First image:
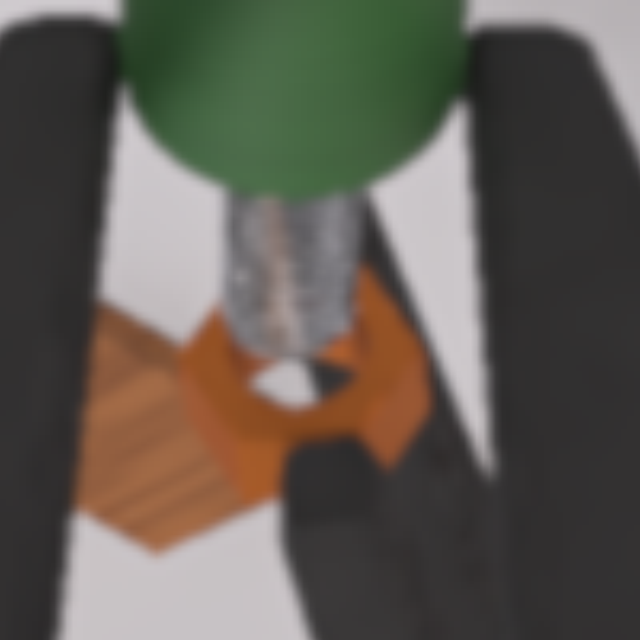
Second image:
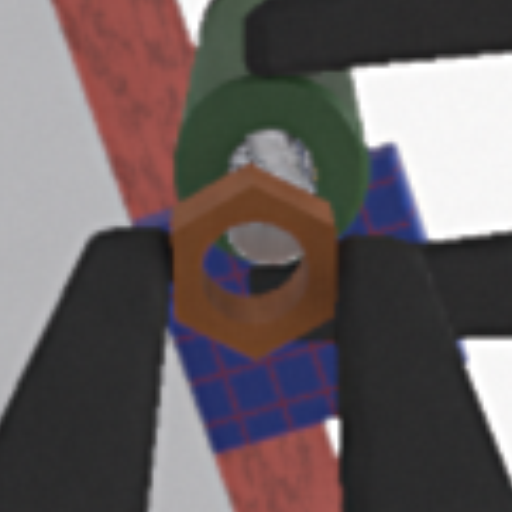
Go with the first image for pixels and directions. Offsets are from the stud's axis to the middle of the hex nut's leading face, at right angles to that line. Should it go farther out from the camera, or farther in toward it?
Farther in toward the camera, 1.2 mm.
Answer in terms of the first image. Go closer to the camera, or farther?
Closer.
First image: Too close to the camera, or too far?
Too far.
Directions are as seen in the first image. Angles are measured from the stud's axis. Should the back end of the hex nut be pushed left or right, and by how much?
Left, 5°
